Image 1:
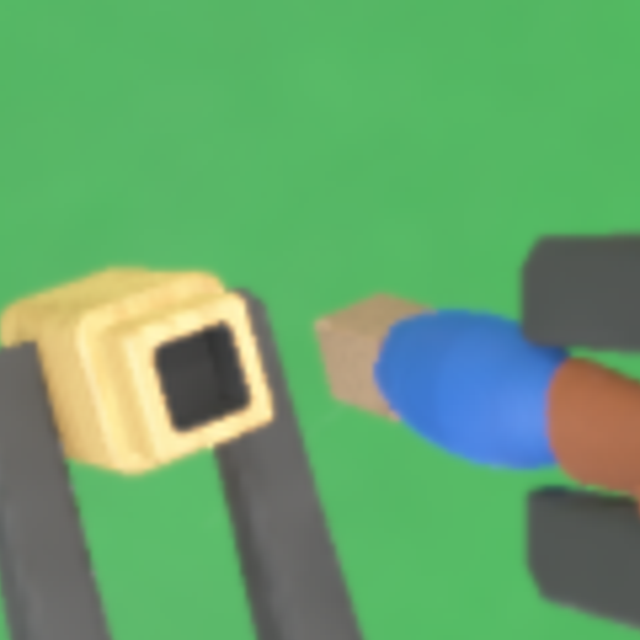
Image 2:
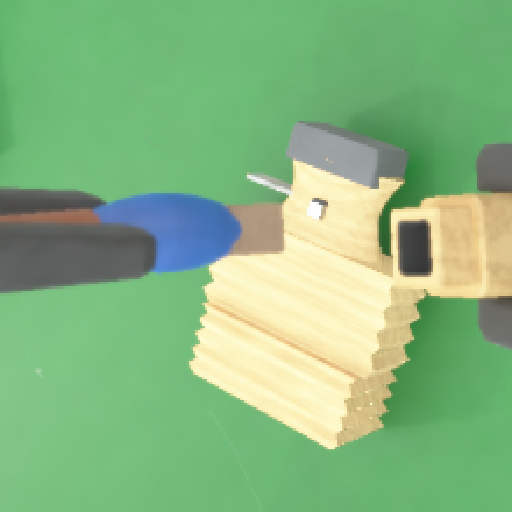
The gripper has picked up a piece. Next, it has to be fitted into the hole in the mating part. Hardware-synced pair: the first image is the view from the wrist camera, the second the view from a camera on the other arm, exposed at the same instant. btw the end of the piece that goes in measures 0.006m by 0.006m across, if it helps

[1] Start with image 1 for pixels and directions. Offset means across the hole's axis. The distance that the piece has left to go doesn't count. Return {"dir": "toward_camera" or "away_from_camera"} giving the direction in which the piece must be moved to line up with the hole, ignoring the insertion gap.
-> {"dir": "toward_camera"}

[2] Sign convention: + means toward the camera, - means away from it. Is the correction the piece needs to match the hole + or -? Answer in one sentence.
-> The correction is +.

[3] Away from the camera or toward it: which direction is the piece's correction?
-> Toward the camera.

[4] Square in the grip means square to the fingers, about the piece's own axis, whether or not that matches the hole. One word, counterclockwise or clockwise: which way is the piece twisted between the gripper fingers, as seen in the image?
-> counterclockwise

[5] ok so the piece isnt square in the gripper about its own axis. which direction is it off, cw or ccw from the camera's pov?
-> ccw

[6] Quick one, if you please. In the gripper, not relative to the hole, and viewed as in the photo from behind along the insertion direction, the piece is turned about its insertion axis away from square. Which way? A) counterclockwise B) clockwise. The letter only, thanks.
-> A

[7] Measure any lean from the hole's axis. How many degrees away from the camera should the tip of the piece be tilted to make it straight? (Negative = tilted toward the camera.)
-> 4°

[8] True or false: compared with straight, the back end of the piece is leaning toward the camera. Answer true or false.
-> false

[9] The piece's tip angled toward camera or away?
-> toward

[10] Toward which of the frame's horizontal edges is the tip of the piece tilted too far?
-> Toward the top edge

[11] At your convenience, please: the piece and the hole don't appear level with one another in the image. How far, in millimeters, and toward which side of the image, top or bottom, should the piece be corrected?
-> Toward the bottom, 3.7 mm

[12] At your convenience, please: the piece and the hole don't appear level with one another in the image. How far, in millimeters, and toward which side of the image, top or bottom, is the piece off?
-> Toward the top, 3.7 mm

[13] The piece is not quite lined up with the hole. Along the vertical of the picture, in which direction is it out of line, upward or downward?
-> Upward
